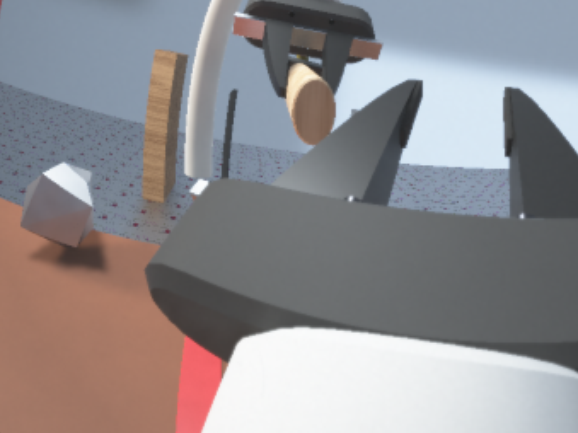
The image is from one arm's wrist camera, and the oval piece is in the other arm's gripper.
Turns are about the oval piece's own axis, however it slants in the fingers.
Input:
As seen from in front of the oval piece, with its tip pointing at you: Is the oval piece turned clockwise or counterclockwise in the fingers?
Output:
counterclockwise
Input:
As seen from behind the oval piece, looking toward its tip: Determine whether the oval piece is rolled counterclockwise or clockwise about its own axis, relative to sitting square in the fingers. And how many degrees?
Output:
4 degrees clockwise
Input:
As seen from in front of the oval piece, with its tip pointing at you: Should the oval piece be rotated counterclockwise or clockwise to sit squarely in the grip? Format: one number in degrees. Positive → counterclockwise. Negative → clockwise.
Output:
-4
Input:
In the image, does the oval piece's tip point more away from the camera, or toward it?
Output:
toward
